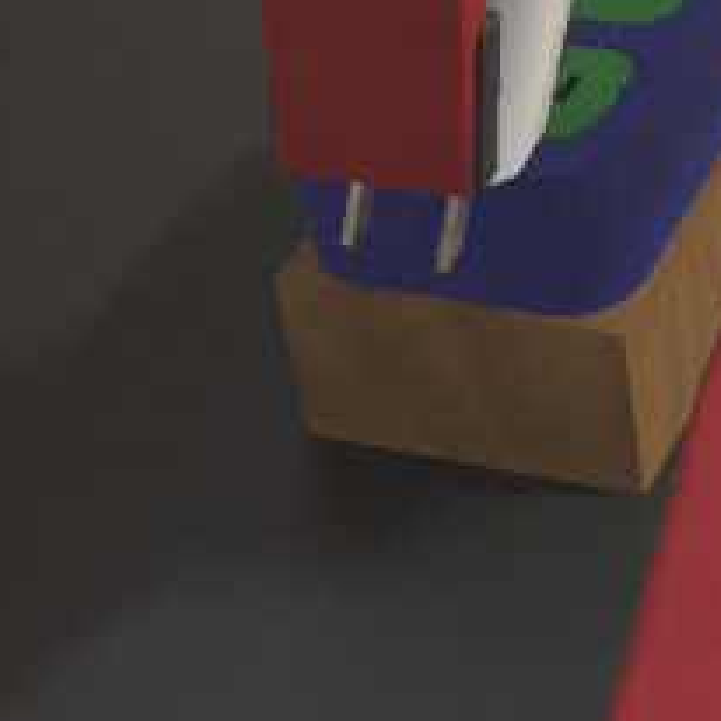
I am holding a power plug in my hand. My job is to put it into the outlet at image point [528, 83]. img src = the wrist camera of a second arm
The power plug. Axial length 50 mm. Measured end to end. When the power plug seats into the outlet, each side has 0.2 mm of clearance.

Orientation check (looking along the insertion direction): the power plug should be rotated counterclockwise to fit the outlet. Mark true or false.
False
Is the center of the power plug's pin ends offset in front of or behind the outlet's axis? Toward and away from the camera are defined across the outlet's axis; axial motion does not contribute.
in front
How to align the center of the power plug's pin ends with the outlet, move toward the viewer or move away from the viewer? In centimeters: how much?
away, 3.5 cm
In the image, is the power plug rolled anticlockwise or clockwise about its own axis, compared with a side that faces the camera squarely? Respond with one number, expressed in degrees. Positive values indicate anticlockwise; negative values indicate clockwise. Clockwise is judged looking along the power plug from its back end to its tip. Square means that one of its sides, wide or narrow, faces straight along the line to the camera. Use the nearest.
-14
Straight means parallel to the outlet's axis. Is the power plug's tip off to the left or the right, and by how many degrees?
The left, 20°
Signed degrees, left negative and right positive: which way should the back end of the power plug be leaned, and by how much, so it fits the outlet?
-20°
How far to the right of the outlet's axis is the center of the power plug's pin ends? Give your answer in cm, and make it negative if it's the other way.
-2.2
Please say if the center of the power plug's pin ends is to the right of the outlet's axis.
no
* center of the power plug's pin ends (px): [402, 248]
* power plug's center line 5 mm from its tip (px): [407, 216]
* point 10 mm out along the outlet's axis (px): [517, 28]
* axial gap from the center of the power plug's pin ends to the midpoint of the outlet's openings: 0.3 cm
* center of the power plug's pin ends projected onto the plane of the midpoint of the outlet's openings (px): [406, 263]
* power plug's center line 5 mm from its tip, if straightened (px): [394, 218]
